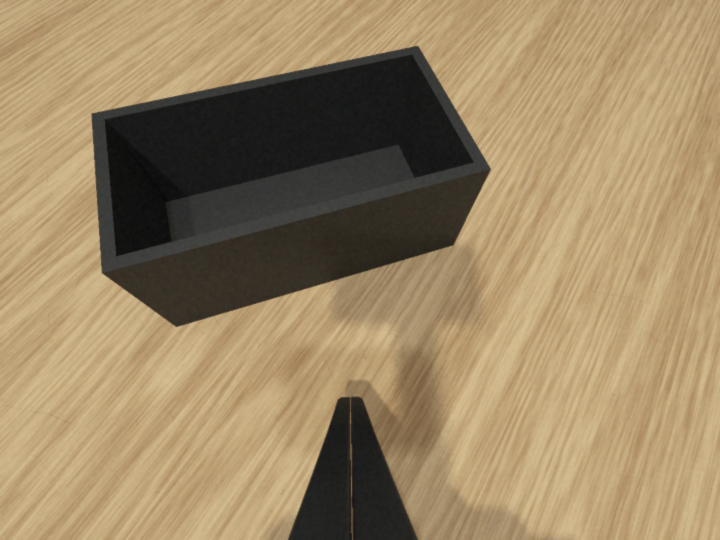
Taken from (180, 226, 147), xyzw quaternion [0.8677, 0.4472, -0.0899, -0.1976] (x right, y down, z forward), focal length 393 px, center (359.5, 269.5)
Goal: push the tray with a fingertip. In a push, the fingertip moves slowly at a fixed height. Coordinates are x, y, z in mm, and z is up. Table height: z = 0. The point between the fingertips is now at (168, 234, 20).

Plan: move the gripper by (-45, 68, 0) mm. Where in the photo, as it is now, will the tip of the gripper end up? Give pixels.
(427, 198)

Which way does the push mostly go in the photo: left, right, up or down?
up

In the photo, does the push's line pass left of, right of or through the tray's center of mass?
Right of it

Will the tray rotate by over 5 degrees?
Yes
